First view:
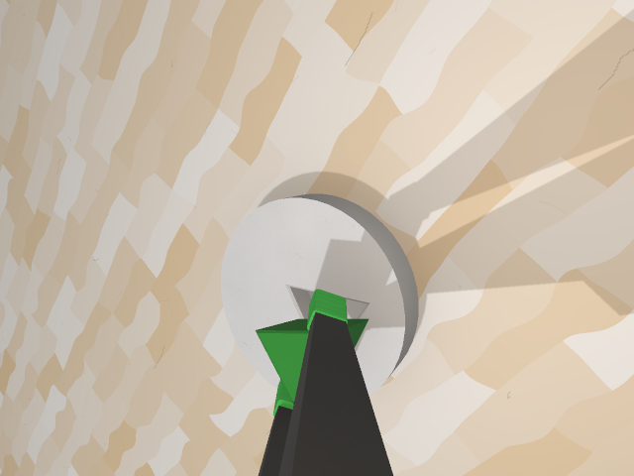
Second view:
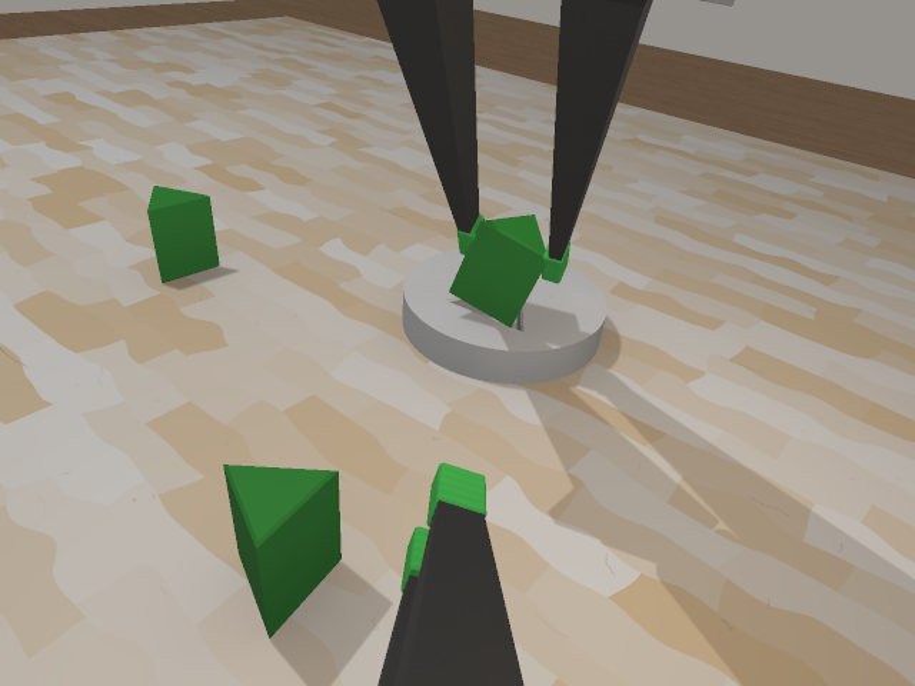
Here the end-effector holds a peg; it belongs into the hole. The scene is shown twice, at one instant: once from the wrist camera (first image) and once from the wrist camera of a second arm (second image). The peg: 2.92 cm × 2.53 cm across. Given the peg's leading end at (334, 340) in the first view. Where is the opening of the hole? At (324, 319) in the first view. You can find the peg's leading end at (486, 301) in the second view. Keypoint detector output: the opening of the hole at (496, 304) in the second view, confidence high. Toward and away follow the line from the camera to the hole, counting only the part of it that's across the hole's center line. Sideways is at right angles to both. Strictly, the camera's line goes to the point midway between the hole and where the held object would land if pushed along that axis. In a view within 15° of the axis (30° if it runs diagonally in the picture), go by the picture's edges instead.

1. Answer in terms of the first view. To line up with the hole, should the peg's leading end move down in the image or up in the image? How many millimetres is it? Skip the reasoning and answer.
up, 8.9 mm
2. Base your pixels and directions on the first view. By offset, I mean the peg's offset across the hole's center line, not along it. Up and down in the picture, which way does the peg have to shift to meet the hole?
Up
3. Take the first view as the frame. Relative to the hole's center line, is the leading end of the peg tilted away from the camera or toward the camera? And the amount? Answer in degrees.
away, 17°
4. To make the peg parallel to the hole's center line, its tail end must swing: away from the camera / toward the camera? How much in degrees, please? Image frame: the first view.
away, 17°
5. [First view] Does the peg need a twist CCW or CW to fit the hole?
It needs an 11° twist CW.
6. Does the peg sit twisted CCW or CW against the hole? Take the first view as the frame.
It sits twisted 11° CCW.
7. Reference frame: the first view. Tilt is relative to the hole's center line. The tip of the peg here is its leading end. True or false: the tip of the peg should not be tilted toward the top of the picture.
False
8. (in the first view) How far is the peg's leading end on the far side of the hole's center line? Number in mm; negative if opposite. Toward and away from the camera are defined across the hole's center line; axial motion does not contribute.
-2.2
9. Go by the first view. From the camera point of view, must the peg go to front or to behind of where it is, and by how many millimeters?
To behind, 2.2 mm
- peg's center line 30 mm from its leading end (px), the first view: (304, 354)
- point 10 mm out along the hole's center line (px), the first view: (312, 328)
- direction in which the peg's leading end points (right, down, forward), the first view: [0.36, 0.08, 0.93]
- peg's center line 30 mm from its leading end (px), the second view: (514, 244)
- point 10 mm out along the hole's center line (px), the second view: (499, 284)
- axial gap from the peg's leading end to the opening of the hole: 5.9 mm
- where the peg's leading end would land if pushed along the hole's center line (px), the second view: (484, 313)
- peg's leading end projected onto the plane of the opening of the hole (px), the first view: (341, 334)
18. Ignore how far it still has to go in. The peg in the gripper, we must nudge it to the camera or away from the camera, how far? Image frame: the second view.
Away from the camera, 8.1 mm.
